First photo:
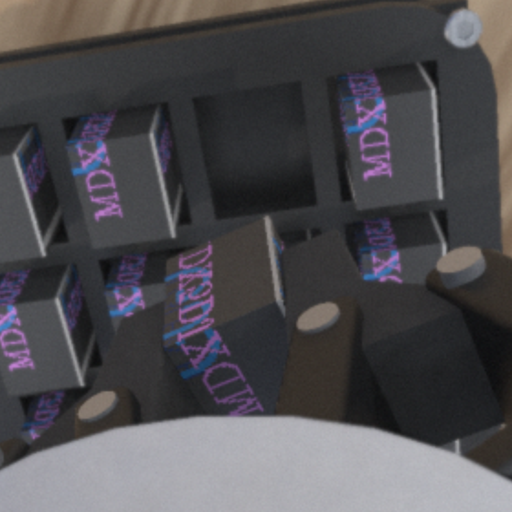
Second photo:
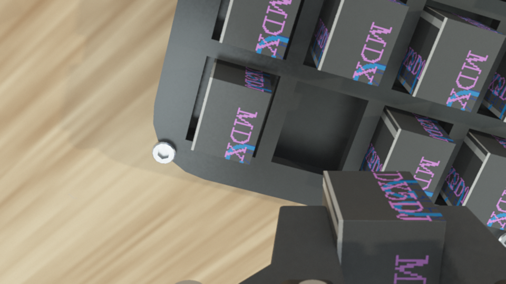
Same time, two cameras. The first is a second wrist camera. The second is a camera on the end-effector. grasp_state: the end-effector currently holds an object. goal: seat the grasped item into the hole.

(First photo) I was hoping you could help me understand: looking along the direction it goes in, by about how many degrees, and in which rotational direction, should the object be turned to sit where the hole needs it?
16° clockwise
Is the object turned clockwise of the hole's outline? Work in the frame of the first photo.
No.
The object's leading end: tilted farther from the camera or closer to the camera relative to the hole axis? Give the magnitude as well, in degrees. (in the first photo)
5° closer
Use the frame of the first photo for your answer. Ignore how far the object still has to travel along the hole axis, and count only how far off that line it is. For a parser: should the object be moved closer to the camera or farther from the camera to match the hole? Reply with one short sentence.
It should be moved closer to the camera.
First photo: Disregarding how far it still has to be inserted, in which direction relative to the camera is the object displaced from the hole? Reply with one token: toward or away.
away
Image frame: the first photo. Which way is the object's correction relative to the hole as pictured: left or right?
Right
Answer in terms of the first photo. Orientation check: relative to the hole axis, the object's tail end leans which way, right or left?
Right
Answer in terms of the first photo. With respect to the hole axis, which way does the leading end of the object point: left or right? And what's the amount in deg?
3° left
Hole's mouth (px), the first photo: (256, 153)
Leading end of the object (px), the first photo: (247, 293)
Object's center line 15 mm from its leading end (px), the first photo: (253, 356)
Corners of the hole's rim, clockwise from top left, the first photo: (191, 97), (300, 80), (317, 205), (215, 220)
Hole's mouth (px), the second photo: (318, 131)
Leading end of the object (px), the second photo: (363, 221)
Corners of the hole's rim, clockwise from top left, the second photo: (297, 80), (368, 100), (338, 179), (270, 161)
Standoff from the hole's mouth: 50 mm
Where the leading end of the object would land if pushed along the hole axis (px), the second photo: (329, 123)
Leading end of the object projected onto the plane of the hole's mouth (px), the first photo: (249, 169)
